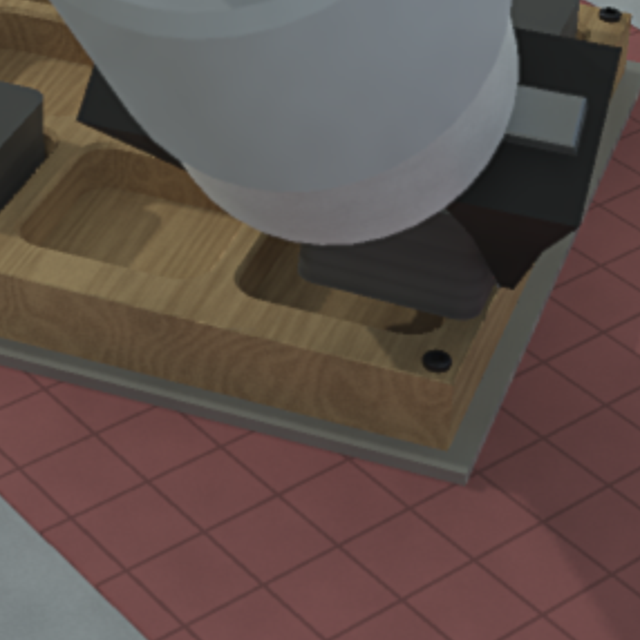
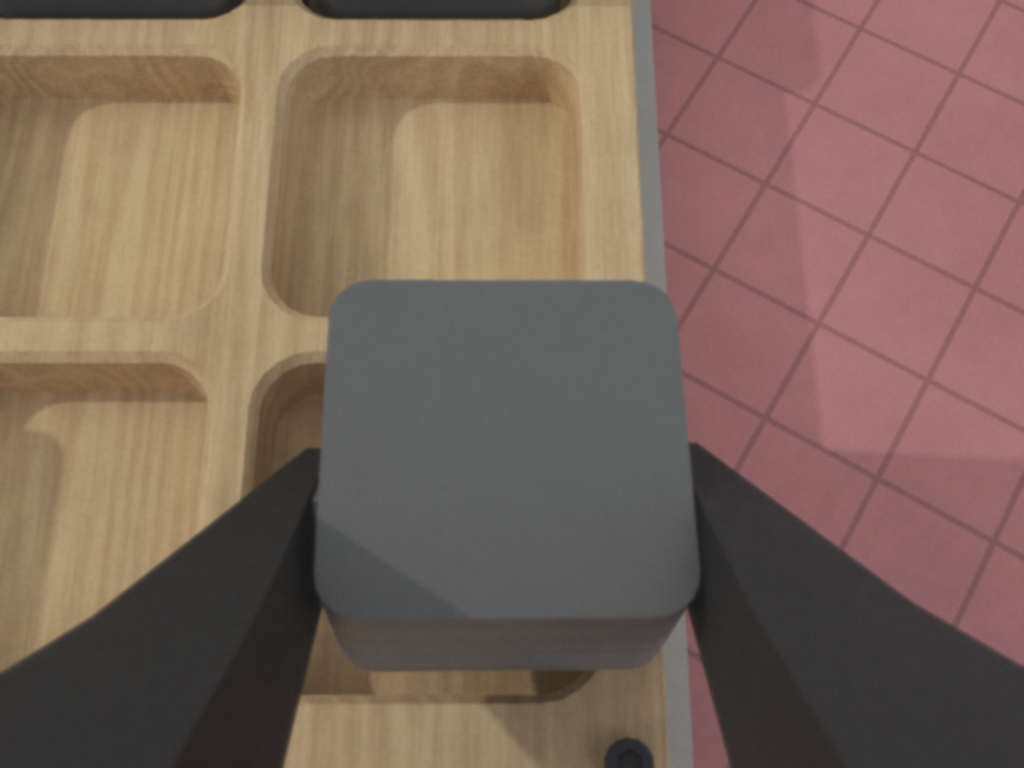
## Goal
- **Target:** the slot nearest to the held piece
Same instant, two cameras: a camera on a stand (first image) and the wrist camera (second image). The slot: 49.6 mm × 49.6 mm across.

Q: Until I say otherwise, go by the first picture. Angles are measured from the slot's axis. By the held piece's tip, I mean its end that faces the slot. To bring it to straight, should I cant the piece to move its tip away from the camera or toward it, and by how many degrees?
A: Tip away from the camera, 3°

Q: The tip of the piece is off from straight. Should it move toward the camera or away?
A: away

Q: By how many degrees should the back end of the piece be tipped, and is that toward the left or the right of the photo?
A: 3°, toward the left.

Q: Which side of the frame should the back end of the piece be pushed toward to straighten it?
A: Left

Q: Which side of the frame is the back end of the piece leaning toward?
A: Right

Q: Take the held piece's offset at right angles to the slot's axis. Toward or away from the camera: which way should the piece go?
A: Away from the camera

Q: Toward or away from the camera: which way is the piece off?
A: Toward the camera

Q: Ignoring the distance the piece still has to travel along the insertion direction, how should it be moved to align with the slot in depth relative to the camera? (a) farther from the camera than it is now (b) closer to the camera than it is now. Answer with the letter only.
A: a

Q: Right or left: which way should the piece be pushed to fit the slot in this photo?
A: It should be pushed to the left.

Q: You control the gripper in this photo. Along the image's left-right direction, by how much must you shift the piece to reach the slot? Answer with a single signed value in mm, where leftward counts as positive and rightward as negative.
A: +10.9 mm

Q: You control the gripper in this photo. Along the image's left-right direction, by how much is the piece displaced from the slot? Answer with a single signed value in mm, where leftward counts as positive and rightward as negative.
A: -10.9 mm
